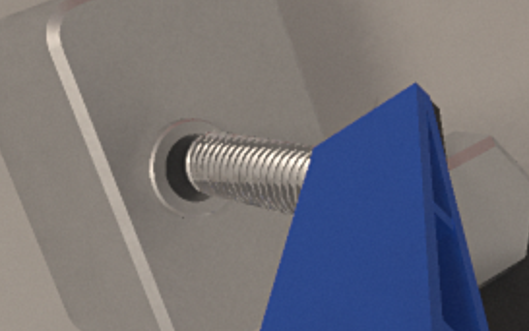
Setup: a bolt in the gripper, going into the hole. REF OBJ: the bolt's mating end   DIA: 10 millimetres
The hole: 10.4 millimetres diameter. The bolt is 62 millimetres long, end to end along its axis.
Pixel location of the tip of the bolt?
(213, 162)
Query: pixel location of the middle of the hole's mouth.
(196, 168)
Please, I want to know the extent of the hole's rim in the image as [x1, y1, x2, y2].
[165, 133, 226, 202]
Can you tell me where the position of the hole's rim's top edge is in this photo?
(195, 133)
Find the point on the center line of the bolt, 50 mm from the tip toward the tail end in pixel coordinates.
(418, 203)
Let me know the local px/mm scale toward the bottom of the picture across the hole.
6.6
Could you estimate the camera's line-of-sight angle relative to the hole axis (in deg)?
27°
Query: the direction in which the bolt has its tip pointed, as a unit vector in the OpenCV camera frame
[-0.54, -0.07, 0.84]
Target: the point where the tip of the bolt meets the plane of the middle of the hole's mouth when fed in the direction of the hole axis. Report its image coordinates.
(199, 163)
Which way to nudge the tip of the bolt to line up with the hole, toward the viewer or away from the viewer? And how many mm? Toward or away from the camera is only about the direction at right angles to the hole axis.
toward, 0.6 mm
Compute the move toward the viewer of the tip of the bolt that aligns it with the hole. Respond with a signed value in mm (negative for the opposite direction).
0.6
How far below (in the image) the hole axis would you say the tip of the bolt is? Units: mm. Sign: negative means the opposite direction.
-0.7
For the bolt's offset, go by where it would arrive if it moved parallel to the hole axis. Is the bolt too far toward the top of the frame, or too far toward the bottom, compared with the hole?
Too far toward the top
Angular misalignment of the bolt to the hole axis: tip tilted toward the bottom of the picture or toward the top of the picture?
up
